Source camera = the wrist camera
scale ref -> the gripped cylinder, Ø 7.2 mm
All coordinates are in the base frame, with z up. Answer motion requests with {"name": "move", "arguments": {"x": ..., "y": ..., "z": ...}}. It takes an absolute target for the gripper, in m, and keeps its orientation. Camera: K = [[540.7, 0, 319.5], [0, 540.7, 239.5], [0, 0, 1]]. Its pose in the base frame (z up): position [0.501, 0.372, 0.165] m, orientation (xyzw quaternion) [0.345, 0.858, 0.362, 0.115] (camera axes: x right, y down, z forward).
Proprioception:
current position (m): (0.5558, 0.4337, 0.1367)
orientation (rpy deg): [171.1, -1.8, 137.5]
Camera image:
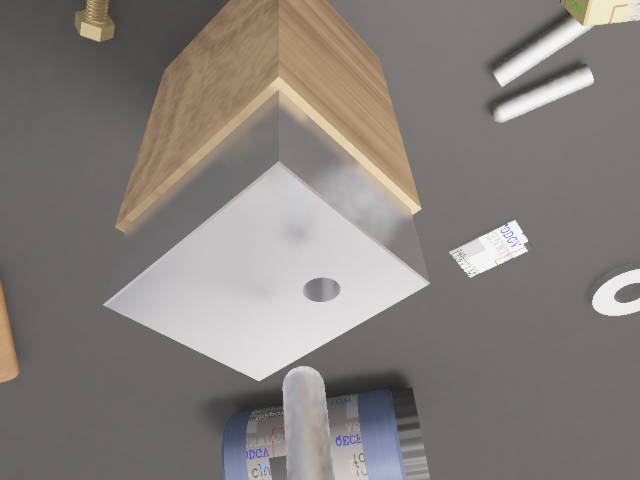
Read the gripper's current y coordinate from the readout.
0.4337 m
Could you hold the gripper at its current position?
{"name": "move", "arguments": {"x": 0.5558, "y": 0.4337, "z": 0.1367}}
